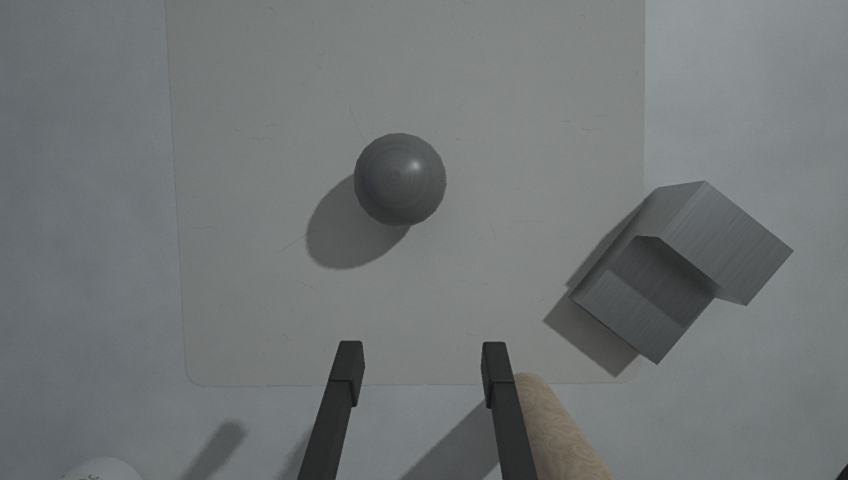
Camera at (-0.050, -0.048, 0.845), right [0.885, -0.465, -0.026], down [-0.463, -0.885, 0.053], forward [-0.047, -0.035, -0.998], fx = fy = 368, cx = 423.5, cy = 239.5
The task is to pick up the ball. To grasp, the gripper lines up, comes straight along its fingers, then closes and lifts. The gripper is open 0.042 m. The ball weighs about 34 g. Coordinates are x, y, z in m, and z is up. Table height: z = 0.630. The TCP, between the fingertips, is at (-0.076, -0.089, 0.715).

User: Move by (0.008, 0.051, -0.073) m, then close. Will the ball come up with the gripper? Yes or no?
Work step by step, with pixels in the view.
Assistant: Open fingertips: (359, 219) and (434, 219)
Their height above the table: 0.012 m
Way in: clear.
The fingers overlap it by 0.019 m from their tips.
They only catch its edge, so the first finger pushes it aside.
Answer: No
